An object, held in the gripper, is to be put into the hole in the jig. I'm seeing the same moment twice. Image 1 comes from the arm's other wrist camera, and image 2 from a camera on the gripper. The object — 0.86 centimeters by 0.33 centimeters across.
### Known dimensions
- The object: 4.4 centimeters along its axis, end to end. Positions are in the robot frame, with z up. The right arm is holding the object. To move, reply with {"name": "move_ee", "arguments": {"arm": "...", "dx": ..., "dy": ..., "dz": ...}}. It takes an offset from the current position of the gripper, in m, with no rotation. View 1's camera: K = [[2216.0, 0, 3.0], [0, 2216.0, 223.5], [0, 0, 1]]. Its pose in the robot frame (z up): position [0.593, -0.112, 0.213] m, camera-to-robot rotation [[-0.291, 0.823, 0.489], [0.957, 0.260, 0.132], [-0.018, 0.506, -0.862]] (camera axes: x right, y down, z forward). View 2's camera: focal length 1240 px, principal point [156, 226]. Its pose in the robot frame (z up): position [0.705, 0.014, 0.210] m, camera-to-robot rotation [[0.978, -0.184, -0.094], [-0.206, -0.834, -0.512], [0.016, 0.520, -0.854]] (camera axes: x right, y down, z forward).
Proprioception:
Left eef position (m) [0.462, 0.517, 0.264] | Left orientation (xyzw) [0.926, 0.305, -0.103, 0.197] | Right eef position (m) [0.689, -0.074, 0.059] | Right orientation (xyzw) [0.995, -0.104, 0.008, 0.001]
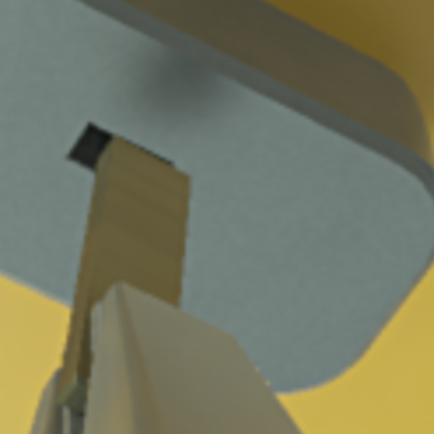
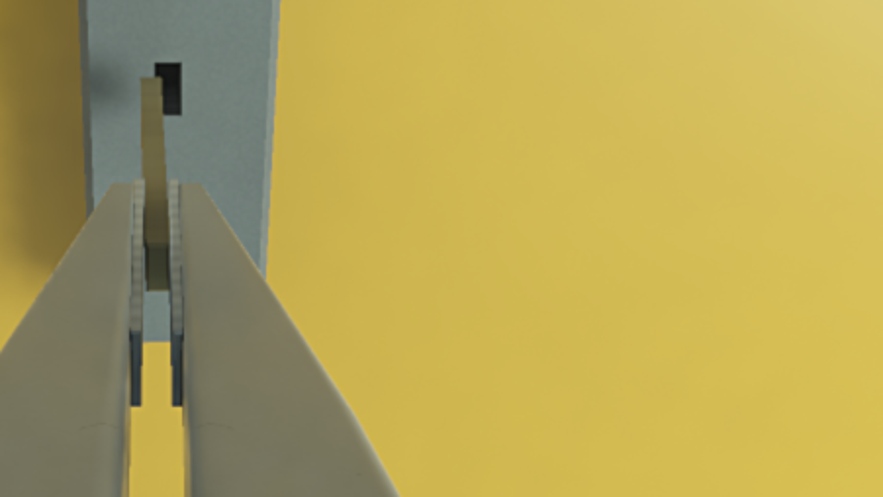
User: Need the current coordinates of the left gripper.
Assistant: [0.462, 0.517, 0.264]

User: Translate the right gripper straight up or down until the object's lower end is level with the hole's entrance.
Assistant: {"name": "move_ee", "arguments": {"arm": "right", "dx": 0.000, "dy": 0.000, "dz": -0.005}}
